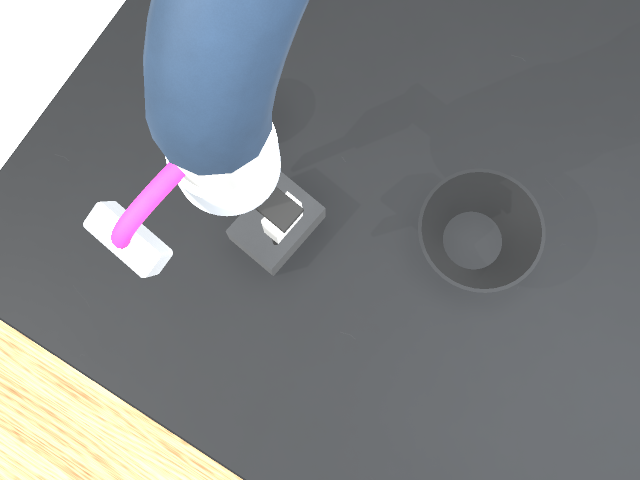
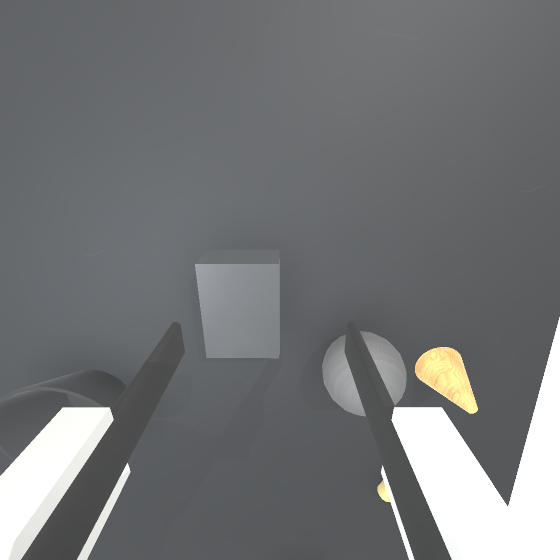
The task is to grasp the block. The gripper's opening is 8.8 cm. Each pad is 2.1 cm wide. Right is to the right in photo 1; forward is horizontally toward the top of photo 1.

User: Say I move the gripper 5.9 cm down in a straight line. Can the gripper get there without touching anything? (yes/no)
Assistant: no
